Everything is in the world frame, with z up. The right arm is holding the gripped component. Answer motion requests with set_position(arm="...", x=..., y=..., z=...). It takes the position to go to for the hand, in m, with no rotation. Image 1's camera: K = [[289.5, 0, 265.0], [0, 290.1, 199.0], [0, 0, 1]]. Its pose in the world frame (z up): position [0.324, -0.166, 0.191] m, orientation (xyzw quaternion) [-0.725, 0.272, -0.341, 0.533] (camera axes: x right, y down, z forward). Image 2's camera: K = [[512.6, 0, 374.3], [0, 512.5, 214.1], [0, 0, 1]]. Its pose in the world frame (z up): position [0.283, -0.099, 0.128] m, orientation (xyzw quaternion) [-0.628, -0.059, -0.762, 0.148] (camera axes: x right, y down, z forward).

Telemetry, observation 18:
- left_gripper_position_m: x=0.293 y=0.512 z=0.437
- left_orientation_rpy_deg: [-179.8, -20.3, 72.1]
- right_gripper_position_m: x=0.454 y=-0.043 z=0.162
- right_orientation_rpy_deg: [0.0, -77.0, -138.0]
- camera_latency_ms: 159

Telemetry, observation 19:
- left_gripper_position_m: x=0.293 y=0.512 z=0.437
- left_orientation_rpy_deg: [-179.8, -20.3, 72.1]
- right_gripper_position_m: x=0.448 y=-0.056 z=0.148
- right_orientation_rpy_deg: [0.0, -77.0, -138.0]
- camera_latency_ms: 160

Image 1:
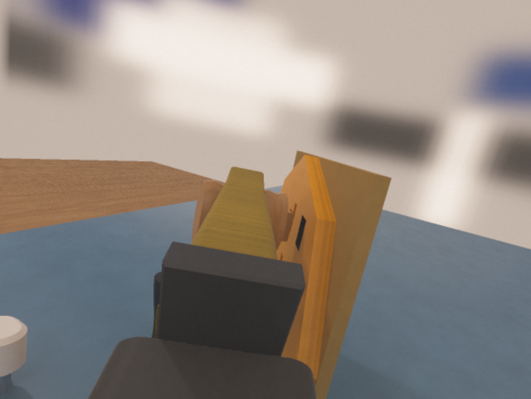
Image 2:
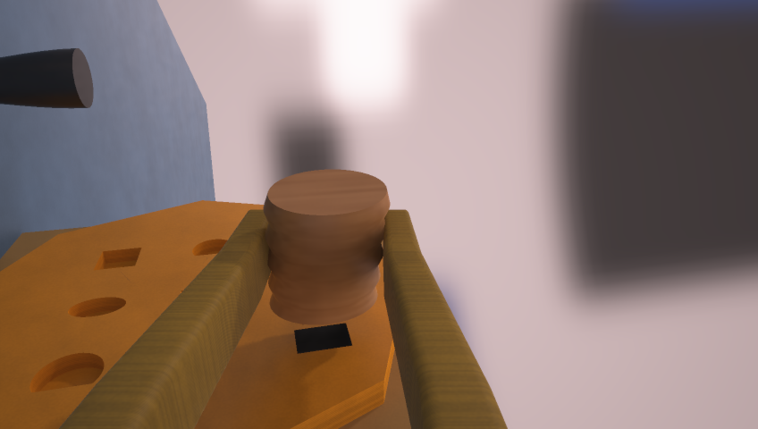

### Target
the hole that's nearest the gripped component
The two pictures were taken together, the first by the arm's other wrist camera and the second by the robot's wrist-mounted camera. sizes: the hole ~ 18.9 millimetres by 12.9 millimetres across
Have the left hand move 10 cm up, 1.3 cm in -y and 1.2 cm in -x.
set_position(arm="left", x=0.281, y=0.499, z=0.537)
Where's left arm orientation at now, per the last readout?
[-179.8, -20.3, 72.1]
